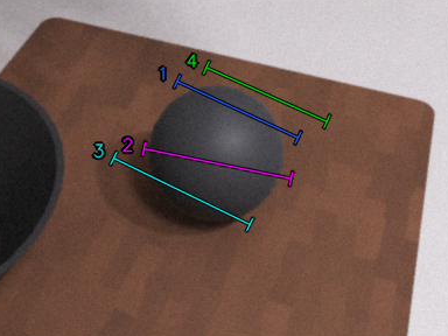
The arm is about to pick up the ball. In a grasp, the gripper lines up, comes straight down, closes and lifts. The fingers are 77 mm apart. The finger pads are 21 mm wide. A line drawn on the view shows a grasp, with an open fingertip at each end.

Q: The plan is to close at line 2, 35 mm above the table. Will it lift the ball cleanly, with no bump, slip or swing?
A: Yes.
